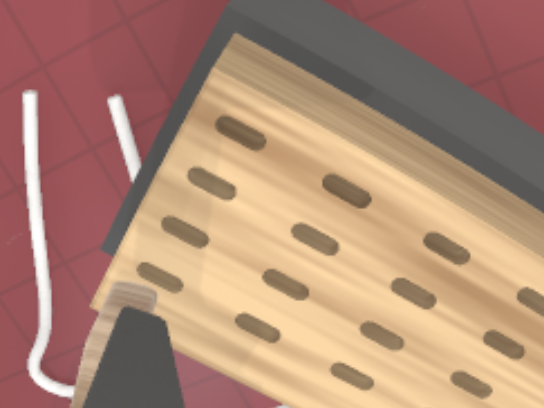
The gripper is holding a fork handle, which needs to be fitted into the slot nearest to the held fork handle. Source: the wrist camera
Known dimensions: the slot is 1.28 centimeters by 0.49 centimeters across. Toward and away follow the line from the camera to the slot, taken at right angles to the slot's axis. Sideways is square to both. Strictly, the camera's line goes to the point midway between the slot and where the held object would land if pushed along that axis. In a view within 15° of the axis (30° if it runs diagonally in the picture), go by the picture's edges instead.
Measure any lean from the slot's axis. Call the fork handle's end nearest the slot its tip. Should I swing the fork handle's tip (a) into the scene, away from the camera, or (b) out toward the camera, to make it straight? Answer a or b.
b

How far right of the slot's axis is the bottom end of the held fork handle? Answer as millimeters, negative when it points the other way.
-4

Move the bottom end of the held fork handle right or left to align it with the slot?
right

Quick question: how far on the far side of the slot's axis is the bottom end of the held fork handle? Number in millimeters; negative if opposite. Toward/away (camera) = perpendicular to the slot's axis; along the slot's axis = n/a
0

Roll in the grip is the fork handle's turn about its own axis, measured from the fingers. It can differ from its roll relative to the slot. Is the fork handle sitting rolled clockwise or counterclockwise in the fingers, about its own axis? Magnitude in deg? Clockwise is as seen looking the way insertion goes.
counterclockwise, 13 deg

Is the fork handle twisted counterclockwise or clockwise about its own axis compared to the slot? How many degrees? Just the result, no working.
counterclockwise, 13 deg

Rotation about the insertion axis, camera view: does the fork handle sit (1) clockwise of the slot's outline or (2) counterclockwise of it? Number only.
2

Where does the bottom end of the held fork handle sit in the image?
(136, 287)

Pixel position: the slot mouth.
(160, 277)

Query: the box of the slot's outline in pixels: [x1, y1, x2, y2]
[136, 262, 183, 292]

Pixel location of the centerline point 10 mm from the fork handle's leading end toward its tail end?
(131, 299)

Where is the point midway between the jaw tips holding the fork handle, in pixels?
(121, 352)

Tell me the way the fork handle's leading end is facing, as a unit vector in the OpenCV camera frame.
[-0.04, -0.38, 0.92]

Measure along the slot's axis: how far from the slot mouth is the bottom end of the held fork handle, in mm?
10 mm

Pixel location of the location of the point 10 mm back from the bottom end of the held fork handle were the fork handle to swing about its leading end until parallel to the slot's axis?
(127, 307)

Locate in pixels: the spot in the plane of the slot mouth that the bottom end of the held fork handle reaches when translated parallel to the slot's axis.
(144, 269)

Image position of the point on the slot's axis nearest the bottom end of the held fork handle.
(152, 296)

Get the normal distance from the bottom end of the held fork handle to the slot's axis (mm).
4 mm
